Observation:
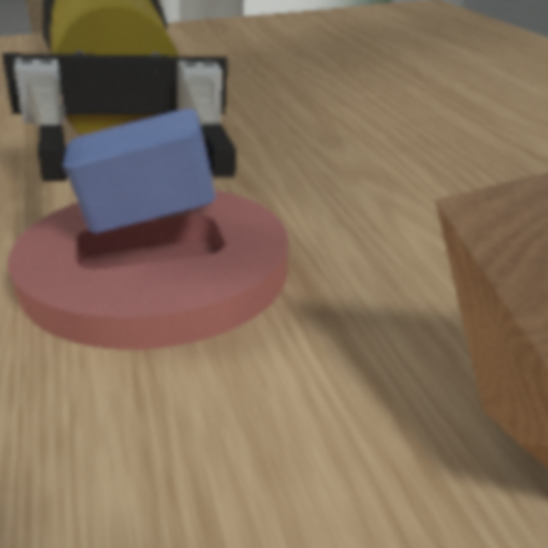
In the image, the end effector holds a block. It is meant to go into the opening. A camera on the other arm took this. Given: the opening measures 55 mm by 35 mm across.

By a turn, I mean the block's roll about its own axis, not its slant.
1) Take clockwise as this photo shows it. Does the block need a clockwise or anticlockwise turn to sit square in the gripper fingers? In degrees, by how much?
5 degrees anticlockwise
